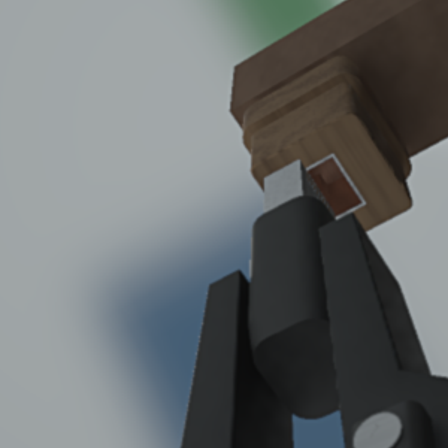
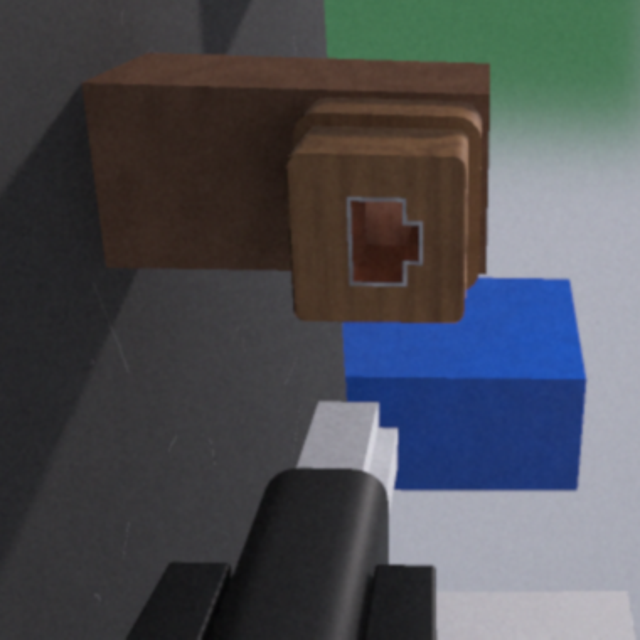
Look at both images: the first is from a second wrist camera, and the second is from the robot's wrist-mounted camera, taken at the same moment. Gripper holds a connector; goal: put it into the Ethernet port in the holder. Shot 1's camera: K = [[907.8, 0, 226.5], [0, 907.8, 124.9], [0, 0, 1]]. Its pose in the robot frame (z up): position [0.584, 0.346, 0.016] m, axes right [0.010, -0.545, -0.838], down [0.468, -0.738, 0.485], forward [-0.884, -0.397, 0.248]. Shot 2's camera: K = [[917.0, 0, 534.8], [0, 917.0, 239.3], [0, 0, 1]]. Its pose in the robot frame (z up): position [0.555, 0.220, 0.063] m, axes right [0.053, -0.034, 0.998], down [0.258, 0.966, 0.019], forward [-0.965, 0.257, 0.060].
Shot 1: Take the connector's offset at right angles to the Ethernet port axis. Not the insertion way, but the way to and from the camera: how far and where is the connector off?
13.6 mm too close to the camera

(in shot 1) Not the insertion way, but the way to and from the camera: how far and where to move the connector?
13.6 mm farther from the camera

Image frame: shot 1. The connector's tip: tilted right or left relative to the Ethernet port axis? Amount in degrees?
0 degrees

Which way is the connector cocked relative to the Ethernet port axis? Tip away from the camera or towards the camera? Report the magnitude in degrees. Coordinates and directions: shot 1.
0 degrees
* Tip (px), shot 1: (300, 195)
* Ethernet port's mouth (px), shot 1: (332, 188)
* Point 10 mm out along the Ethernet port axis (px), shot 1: (335, 212)
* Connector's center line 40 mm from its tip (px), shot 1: (310, 345)
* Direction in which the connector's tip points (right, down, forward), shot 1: [0.04, -0.40, 0.92]
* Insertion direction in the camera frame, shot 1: [0.04, -0.40, 0.92]
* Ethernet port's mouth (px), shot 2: (377, 242)
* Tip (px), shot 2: (349, 445)
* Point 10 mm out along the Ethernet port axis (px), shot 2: (368, 269)
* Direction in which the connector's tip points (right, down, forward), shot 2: [-0.05, -0.35, 0.94]
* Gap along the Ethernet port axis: 27.3 mm
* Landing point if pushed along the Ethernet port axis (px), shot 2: (376, 339)
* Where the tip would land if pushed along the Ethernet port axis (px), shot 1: (295, 128)
